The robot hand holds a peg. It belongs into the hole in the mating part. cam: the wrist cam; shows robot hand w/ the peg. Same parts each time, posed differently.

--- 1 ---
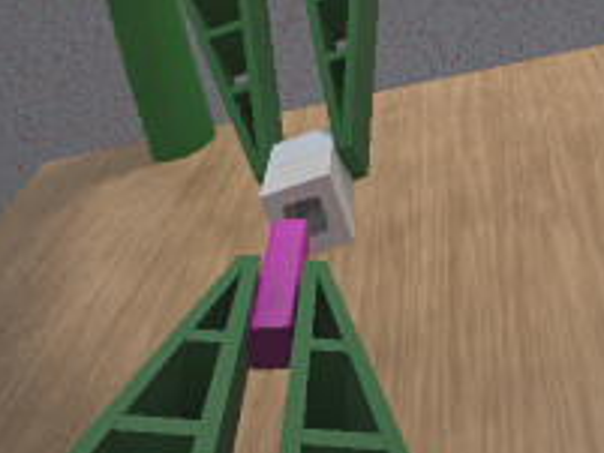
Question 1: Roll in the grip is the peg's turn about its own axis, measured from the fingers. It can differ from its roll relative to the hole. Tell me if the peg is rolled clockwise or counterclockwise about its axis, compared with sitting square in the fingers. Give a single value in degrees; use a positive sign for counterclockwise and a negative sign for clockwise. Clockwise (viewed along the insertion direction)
8
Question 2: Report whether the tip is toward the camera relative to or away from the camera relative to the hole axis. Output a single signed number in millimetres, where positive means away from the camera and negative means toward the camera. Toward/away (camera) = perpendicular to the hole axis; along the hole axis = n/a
-0.7
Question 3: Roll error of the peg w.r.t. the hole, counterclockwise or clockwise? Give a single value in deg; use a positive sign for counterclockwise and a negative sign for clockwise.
-15
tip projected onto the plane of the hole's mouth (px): (294, 214)

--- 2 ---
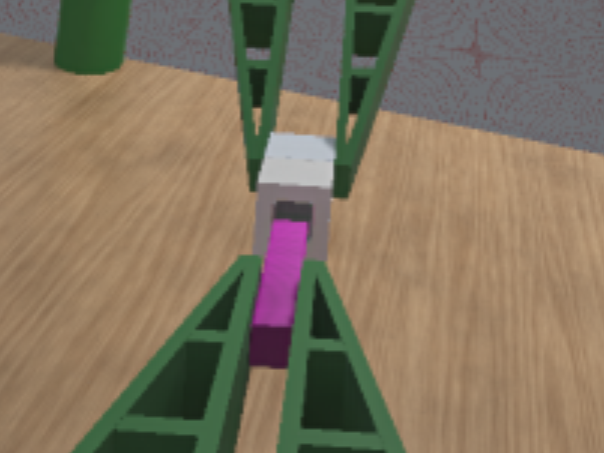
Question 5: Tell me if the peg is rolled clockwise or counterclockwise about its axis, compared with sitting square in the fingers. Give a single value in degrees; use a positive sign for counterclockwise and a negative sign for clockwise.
0
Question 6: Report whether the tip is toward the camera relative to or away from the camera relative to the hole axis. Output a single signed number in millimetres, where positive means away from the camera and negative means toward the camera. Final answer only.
0.0
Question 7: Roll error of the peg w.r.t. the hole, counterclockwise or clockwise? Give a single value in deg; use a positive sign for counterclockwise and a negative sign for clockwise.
0
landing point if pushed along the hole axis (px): (292, 221)

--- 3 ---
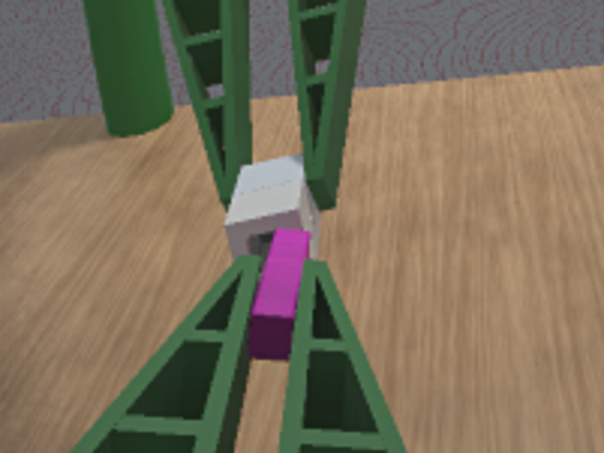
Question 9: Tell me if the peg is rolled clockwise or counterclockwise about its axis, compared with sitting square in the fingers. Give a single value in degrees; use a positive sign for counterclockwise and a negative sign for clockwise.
0
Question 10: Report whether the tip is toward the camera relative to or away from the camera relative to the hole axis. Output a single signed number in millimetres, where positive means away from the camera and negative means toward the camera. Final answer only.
-4.0
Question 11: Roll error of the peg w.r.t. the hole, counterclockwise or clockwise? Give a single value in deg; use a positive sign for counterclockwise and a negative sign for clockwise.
-17
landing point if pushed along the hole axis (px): (293, 238)

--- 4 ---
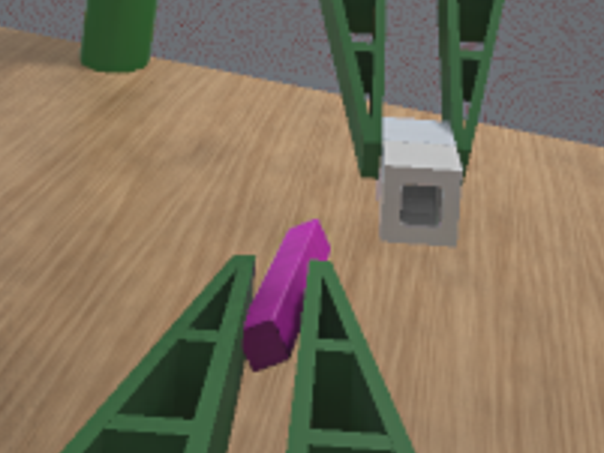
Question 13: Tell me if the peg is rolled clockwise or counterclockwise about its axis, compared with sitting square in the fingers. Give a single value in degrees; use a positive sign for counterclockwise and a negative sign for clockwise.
29
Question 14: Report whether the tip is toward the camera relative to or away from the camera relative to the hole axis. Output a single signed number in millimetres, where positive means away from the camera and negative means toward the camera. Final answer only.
6.7
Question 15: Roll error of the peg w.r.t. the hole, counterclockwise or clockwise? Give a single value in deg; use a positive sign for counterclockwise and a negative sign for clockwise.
29
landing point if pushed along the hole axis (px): (309, 237)

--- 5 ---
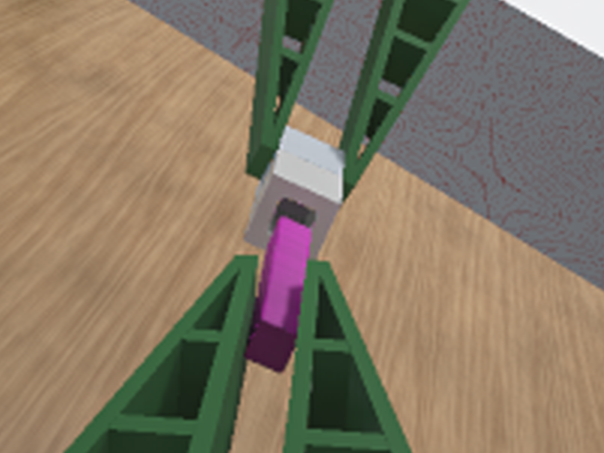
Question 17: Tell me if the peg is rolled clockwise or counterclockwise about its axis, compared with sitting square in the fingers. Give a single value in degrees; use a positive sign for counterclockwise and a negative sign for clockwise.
-20
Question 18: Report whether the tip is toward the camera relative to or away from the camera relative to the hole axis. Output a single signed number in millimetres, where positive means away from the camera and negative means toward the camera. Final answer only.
0.0
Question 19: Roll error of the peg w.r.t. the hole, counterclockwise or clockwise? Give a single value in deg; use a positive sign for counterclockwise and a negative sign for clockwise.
0
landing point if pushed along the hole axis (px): (291, 222)
